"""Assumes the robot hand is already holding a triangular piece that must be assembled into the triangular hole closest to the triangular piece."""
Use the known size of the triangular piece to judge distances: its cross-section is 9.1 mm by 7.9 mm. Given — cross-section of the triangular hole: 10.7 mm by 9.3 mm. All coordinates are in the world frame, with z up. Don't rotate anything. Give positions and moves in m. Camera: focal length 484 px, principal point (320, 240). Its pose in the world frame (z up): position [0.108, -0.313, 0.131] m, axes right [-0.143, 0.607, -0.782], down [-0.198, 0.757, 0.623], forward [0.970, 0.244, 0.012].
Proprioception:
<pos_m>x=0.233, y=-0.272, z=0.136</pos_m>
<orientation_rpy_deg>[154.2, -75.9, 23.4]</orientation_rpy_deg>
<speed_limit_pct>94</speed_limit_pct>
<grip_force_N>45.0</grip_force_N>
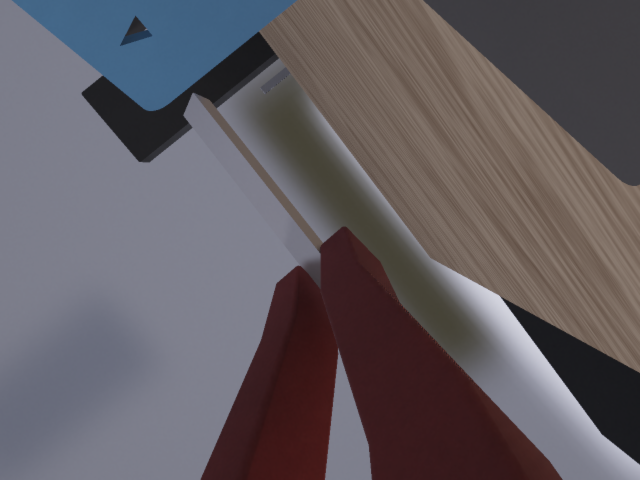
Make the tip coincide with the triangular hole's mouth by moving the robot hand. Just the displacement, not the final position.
x=0.007, y=-0.026, z=0.001

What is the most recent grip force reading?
45.0 N
